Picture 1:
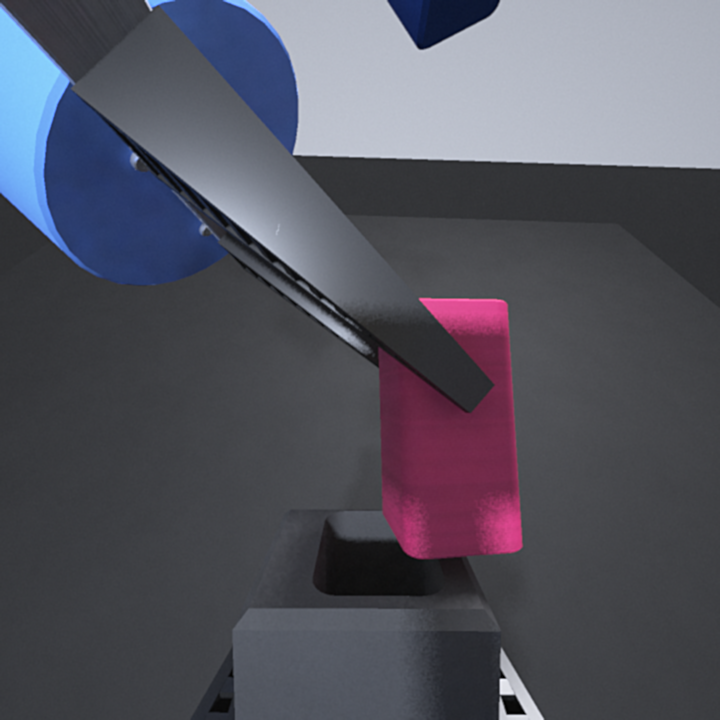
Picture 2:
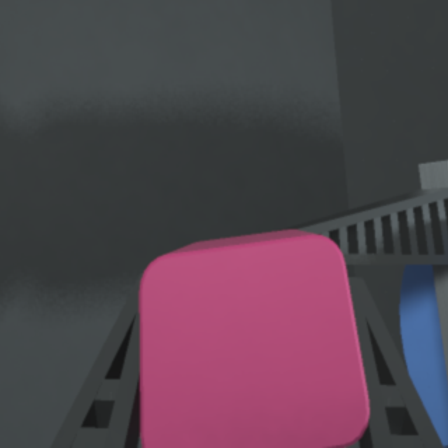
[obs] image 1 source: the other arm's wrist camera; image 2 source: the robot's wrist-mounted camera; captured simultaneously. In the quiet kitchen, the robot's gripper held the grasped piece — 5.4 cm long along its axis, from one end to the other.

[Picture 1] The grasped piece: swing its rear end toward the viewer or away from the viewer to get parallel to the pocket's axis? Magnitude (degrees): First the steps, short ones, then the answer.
If it were straight, the grasped piece would be seen about 62° from end-on
It's seen about 71° from end-on
Its rear end leans 71 - 62 = 9° away from the viewer, so its tip points toward the viewer
So: 9 deg toward

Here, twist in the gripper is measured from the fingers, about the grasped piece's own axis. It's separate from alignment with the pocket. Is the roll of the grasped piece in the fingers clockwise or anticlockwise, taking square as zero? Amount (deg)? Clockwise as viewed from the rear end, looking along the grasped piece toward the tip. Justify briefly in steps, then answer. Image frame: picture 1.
Across its tip, its midline runs from [393, 531] to [491, 525]
Square in the fingers, that would run from [392, 528] to [494, 527]
So it's rolled about 8° anticlockwise
So: 8 deg anticlockwise

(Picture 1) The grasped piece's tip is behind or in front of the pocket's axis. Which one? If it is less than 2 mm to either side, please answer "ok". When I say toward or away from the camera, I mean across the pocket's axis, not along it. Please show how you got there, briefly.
Picture 1: tip at [443, 528], pocket at [376, 545]
Picture 2: tip at [250, 297], pocket at [249, 381]
Let g be the gap along the axis, d the offset away from picture 1's camera, and s the offset to the right in picture 1
s ≈ 16.5 mm
In picture 1 it looks 4.1 mm out along the axis: 0.86 g + 0.51 d - 0.05 s = 4.1
In picture 2 it looks -11.9 mm out along the axis: 0.26 g - 0.71 d - 0.66 s = -11.9
Solving: g = 4.0 mm, d = 2.9 mm
So: behind

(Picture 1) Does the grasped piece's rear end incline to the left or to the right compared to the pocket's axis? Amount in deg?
2 deg left

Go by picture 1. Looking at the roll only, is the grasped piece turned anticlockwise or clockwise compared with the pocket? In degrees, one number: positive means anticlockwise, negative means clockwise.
8

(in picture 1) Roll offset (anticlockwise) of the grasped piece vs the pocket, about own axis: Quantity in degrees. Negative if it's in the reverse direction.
8
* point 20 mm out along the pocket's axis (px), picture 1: [376, 466]
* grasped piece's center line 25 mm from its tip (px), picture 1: [439, 426]
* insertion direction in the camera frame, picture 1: [0.01, 1.00, 0.07]
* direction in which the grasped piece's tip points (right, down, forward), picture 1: [0.02, 0.99, -0.10]
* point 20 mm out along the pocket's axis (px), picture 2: [265, 406]
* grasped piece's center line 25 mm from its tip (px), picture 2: [250, 313]
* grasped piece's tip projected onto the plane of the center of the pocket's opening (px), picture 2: [247, 295]
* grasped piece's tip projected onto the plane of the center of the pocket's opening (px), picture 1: [443, 543]

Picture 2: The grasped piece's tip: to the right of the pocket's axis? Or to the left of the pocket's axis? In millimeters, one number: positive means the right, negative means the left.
-0.5
